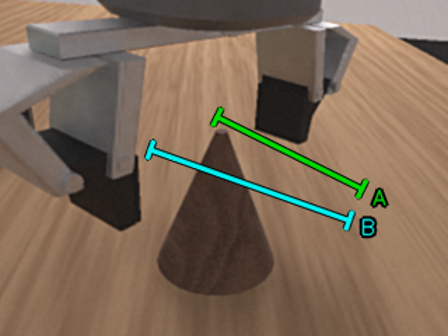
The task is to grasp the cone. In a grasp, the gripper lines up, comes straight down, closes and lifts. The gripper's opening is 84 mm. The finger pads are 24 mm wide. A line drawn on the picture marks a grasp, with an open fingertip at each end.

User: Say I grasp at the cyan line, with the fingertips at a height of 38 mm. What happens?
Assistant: It's held firmly, and lifts cleanly.
